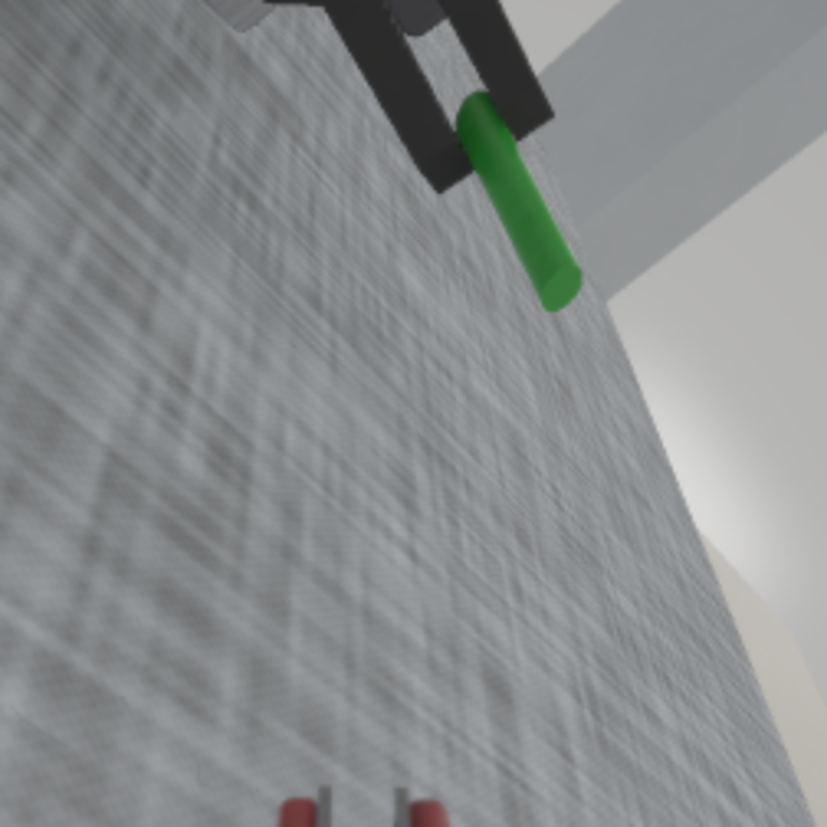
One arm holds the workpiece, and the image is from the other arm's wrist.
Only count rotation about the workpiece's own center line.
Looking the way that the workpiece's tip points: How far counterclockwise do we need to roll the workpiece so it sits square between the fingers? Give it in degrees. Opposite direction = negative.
-30

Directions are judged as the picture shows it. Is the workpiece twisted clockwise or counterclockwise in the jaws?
clockwise

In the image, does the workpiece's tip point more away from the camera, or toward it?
toward

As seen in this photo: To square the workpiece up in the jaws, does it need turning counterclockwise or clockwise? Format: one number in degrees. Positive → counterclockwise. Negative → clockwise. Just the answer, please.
30

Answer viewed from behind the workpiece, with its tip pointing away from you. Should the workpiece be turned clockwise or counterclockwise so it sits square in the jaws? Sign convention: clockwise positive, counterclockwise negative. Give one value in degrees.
30
